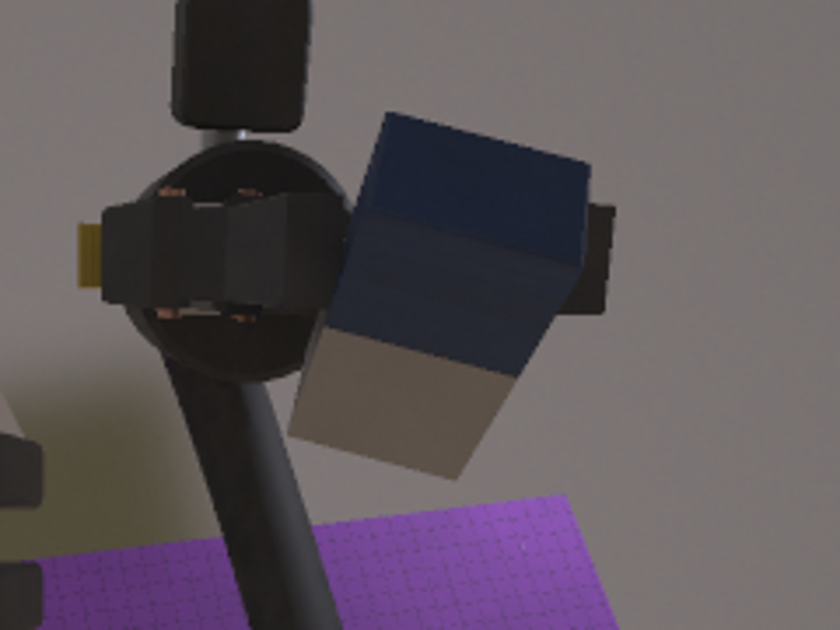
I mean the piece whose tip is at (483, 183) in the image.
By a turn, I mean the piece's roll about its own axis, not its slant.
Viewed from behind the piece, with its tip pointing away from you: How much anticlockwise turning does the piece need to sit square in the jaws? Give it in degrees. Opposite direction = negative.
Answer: -18
